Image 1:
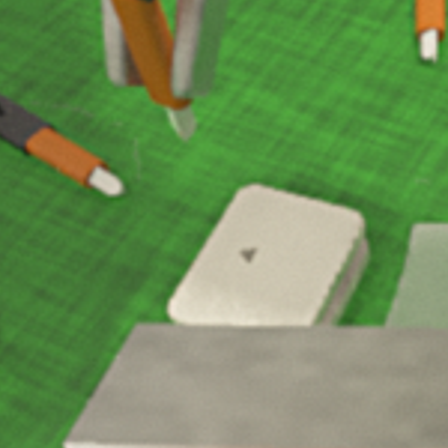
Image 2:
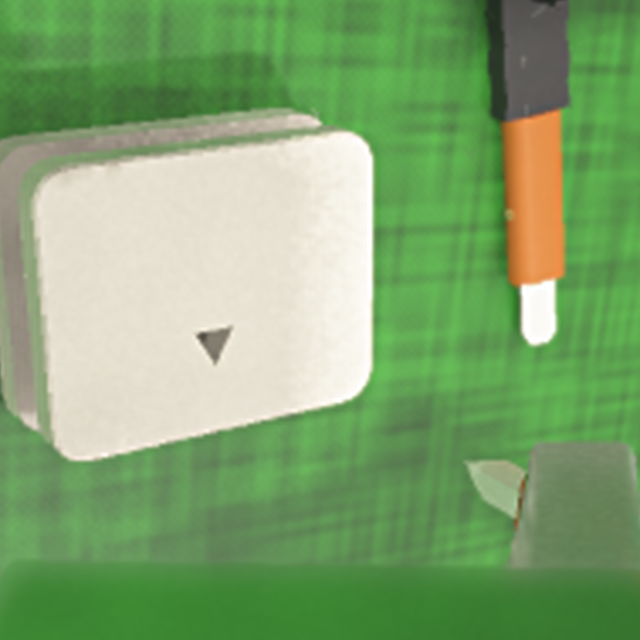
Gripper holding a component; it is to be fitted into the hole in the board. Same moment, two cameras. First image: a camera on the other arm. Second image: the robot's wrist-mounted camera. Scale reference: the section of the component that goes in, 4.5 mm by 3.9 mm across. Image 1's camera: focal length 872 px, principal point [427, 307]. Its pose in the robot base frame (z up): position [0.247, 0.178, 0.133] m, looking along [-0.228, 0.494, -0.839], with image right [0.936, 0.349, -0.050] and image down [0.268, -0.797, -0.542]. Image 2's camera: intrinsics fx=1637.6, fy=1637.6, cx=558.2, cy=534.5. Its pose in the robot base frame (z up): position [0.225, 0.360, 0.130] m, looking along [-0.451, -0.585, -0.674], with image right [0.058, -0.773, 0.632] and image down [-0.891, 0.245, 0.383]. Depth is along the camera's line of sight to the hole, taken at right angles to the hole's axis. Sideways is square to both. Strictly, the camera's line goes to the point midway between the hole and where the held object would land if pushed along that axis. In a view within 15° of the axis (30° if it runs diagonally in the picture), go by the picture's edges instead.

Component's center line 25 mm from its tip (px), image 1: [146, 30]
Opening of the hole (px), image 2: [214, 342]
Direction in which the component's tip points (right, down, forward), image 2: [-0.63, -0.37, 0.68]
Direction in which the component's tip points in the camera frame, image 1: [0.04, 0.54, 0.84]
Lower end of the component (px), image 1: [186, 135]
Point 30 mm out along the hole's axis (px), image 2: [357, 430]
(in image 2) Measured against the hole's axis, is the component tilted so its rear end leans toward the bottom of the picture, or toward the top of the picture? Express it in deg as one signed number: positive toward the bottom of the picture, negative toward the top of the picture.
-1
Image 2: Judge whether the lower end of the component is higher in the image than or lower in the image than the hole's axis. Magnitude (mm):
Higher, 2.9 mm
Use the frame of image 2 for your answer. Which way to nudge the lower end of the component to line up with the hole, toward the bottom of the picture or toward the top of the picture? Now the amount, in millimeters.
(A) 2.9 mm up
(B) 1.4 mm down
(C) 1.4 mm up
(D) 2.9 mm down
D
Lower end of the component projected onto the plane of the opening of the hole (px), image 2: [250, 334]
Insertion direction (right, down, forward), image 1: [0.05, 0.54, 0.84]
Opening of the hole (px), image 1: [248, 254]
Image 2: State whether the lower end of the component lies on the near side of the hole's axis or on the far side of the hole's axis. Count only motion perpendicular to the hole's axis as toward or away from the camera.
Far side
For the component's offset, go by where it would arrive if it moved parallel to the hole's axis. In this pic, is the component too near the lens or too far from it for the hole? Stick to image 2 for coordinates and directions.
Too far
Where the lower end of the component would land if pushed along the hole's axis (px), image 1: [239, 269]
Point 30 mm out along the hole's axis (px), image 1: [216, 168]
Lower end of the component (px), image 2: [475, 468]
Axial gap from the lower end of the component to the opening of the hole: 44.0 mm
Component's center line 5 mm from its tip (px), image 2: [506, 486]
